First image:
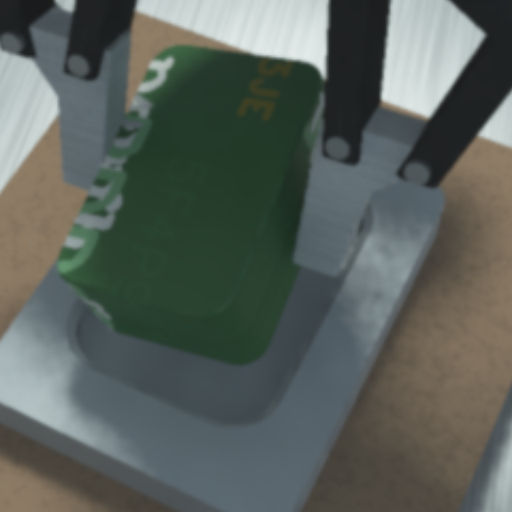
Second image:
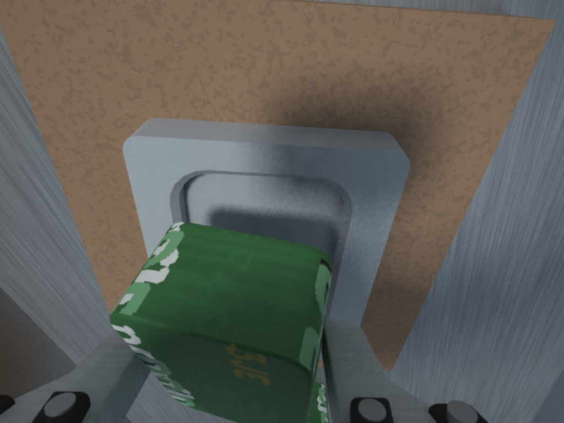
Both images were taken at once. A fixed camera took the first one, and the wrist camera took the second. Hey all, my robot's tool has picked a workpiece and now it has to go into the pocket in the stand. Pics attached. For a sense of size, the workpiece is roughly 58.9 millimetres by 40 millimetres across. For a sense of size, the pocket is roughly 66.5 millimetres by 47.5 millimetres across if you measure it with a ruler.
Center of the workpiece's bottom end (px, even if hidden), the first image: (226, 228)
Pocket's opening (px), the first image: (223, 269)
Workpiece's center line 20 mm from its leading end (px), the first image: (196, 181)
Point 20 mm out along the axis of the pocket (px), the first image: (222, 219)
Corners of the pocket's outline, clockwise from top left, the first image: (198, 129), (377, 200), (253, 434), (58, 343)
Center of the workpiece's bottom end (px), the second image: (256, 300)
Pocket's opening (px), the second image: (259, 269)
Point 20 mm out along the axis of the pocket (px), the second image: (254, 322)
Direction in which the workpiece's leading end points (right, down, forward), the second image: [0.26, -0.68, 0.68]
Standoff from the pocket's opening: 14 mm
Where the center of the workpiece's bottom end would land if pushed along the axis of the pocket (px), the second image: (259, 265)
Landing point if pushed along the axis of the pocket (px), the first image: (226, 262)

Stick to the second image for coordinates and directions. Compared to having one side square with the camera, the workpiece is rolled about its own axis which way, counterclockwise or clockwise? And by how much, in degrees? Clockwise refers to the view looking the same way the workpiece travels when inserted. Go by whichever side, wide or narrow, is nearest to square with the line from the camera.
Counterclockwise, 15°

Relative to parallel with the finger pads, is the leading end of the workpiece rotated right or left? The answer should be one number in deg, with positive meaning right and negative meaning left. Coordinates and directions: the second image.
14

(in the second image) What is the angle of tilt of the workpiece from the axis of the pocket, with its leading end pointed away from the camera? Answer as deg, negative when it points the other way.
-12

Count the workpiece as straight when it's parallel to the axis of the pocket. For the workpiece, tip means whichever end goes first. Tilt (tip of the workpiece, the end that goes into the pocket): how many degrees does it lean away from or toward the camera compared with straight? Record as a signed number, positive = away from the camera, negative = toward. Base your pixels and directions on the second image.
-12°

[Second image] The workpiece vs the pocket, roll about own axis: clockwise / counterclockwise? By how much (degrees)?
Counterclockwise, 4°

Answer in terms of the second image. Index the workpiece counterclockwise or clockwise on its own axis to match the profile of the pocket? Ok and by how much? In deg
Clockwise, 4°

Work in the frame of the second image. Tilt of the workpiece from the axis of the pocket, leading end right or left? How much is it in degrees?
Right, 13°

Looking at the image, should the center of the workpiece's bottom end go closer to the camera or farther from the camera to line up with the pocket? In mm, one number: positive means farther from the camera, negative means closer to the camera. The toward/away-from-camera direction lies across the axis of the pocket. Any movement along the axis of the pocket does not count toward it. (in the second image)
2
